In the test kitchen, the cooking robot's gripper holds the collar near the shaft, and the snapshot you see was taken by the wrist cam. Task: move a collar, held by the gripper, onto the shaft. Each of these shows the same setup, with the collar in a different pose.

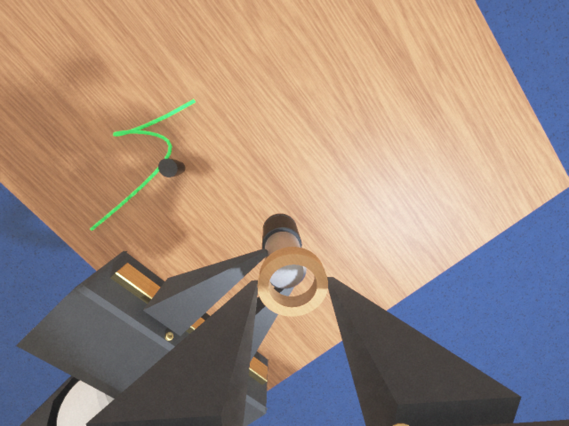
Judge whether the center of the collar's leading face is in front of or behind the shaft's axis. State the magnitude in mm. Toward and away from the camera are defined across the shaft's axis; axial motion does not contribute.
0.7 mm behind
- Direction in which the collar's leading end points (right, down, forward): [-0.04, -0.25, 0.97]
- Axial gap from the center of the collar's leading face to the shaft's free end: 4.2 mm

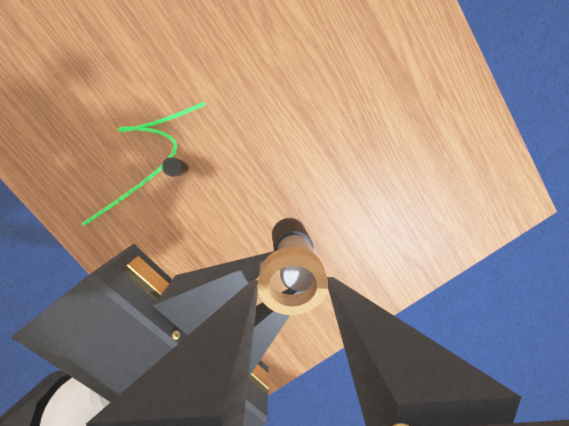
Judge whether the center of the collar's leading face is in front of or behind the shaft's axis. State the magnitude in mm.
2.7 mm in front
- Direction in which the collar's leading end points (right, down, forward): [-0.03, -0.32, 0.95]
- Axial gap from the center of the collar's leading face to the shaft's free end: 3.0 mm

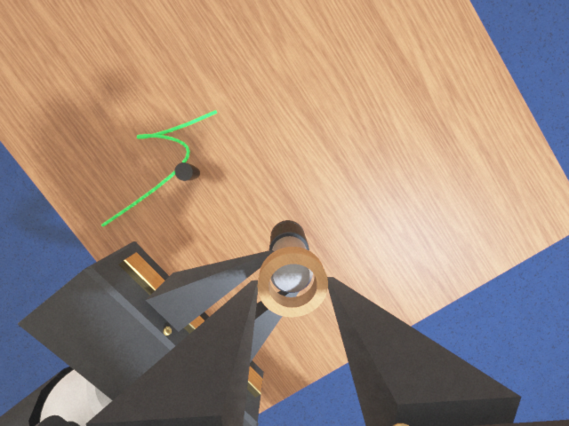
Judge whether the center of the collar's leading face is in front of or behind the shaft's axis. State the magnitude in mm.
0.0 mm
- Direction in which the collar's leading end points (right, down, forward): [-0.04, -0.22, 0.98]
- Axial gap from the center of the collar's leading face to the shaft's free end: 2.0 mm

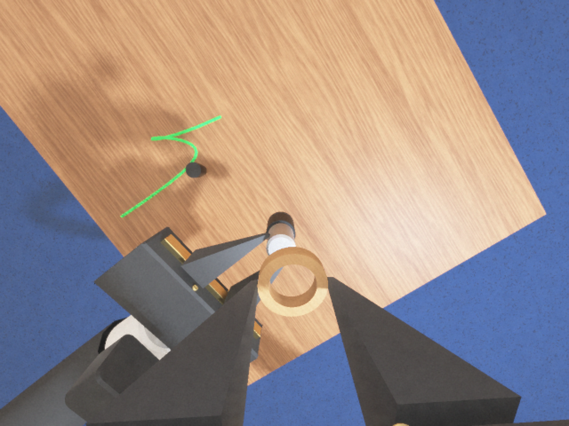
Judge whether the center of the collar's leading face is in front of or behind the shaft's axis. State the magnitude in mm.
9.8 mm in front
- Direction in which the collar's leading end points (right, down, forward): [-0.05, -0.25, 0.97]
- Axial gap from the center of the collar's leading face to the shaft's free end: 61.1 mm

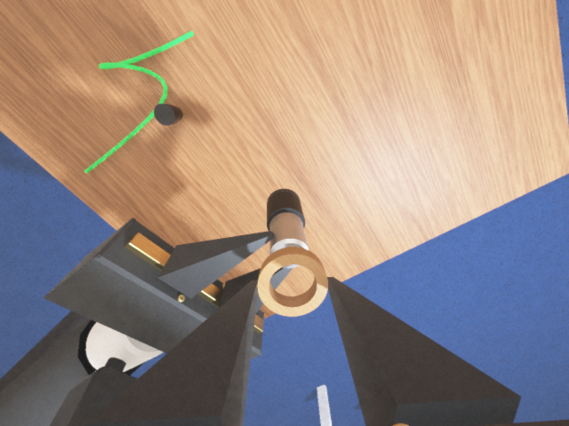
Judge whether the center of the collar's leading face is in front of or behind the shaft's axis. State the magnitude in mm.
0.1 mm behind
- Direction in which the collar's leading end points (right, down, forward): [-0.04, -0.25, 0.97]
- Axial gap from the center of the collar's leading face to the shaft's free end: 17.2 mm

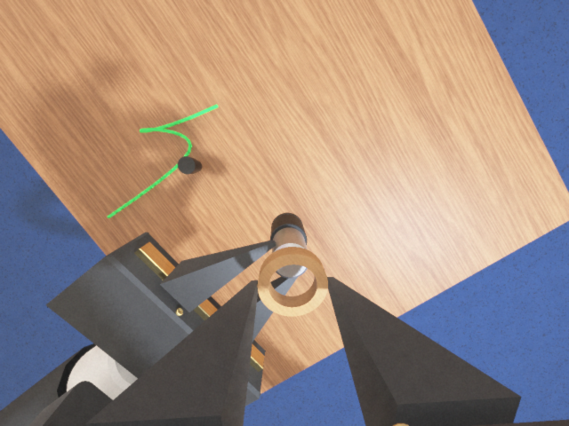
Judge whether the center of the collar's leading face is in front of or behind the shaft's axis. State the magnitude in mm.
0.0 mm
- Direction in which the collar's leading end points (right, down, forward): [-0.04, -0.25, 0.97]
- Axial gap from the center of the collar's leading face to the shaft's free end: 17.3 mm

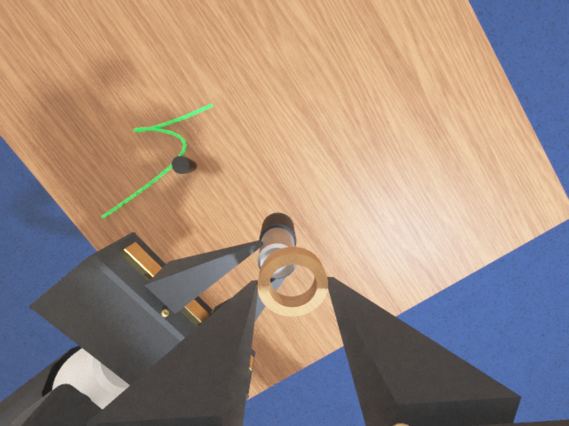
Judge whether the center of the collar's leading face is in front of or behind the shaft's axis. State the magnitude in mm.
0.9 mm behind
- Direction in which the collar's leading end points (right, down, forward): [-0.04, -0.25, 0.97]
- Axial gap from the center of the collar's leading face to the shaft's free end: 15.7 mm

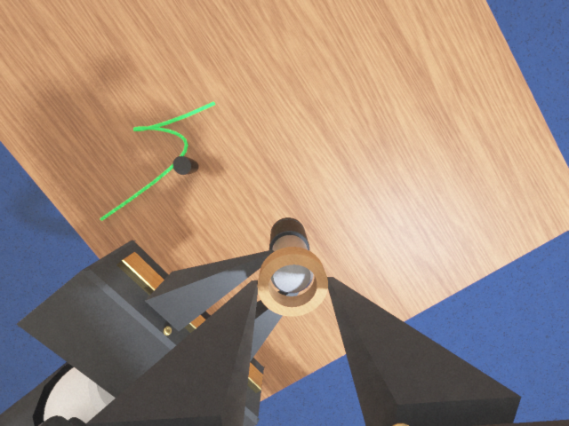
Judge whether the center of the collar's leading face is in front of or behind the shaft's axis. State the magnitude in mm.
0.0 mm
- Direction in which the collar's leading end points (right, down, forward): [-0.04, -0.25, 0.97]
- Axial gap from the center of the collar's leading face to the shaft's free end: 0.5 mm
